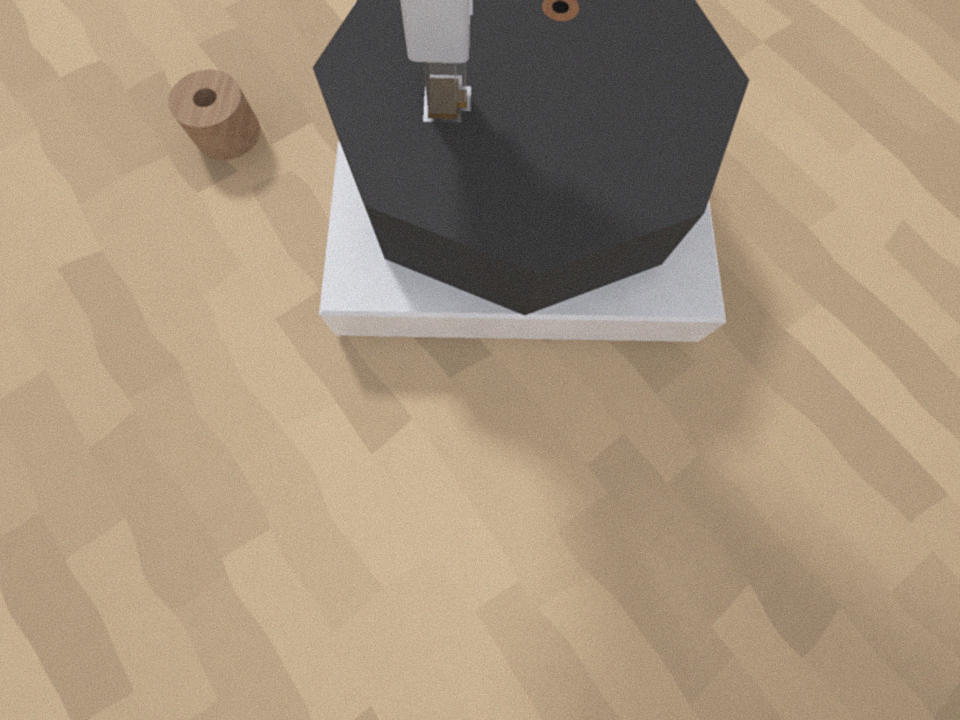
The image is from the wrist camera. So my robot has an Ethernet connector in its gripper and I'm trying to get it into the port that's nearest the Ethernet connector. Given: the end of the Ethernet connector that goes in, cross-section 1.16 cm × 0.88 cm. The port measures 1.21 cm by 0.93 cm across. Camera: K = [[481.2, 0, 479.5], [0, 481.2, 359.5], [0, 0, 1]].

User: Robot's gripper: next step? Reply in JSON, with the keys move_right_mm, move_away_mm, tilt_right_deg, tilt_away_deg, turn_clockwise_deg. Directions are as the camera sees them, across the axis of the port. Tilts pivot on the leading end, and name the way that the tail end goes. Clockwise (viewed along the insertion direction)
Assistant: {"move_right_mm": 0.0, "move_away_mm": 0.0, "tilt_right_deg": 0, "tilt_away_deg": 0, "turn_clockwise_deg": 0}
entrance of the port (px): [443, 98]
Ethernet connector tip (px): [442, 94]
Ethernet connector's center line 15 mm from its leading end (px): [439, 36]
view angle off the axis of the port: 45°
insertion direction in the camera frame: [-0.02, 0.27, 0.96]
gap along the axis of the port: 1 mm
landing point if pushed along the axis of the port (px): [443, 98]
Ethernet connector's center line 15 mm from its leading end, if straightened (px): [439, 36]
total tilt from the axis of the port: 0°
